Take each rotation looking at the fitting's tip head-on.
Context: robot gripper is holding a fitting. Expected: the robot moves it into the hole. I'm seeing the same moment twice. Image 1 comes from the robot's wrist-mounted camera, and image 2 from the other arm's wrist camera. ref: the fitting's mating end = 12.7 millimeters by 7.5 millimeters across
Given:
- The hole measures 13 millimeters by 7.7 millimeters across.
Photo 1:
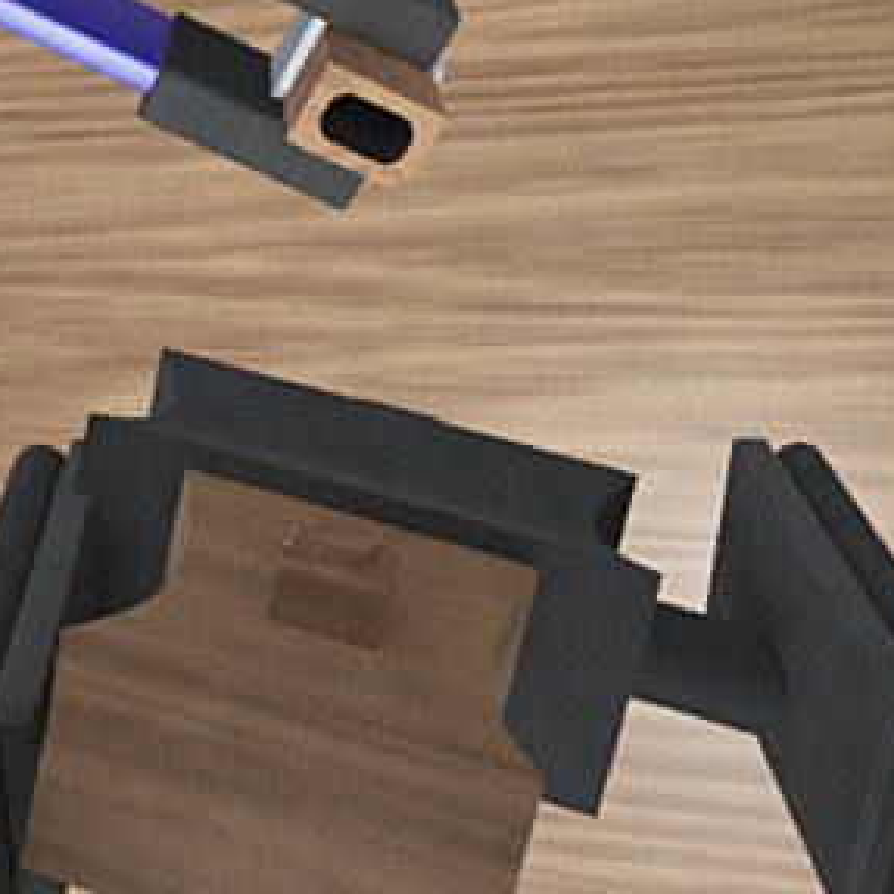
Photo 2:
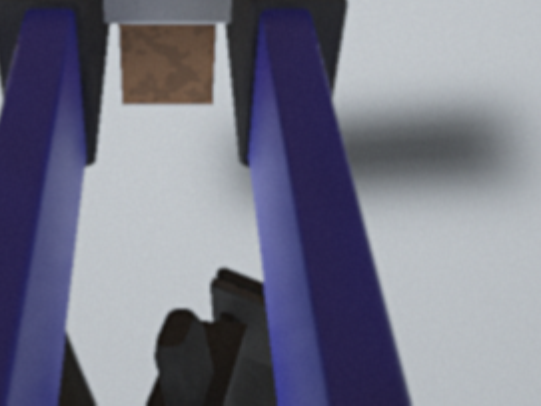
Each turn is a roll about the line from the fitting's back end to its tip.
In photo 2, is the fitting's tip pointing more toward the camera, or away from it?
Toward

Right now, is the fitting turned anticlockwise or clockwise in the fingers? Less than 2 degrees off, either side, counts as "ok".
Anticlockwise

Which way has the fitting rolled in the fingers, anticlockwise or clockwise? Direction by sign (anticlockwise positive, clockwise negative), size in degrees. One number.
12
